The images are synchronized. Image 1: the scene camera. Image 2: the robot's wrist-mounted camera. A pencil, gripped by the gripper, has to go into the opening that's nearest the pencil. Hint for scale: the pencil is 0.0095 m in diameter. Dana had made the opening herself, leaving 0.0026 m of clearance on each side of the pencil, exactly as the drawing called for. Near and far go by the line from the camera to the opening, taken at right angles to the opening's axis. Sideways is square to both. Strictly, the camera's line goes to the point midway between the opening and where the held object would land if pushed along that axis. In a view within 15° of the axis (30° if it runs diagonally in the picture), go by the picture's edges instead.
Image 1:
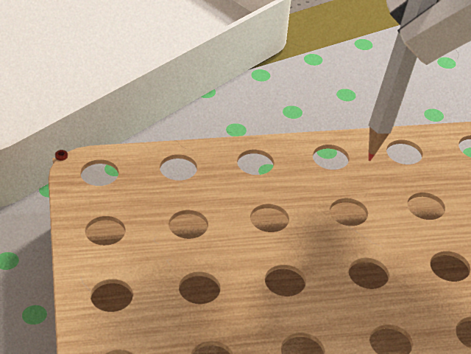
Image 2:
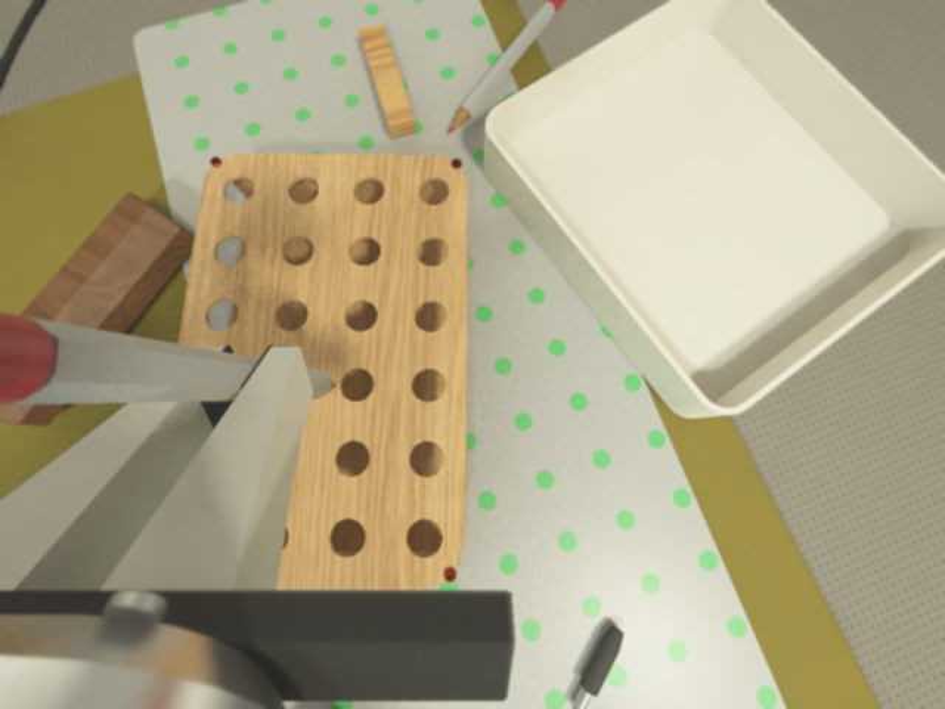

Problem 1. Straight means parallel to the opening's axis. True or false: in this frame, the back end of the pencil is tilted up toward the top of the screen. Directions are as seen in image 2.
False
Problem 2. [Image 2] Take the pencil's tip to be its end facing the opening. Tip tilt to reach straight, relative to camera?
3° toward the camera.
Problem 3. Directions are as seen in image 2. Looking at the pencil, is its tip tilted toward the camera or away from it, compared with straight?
away
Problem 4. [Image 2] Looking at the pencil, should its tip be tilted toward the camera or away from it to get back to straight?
toward
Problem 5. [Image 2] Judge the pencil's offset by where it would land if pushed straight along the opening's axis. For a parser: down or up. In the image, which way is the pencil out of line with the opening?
down
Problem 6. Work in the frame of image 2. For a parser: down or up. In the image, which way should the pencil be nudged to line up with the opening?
up
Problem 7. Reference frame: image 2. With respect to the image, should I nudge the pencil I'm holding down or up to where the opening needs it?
up
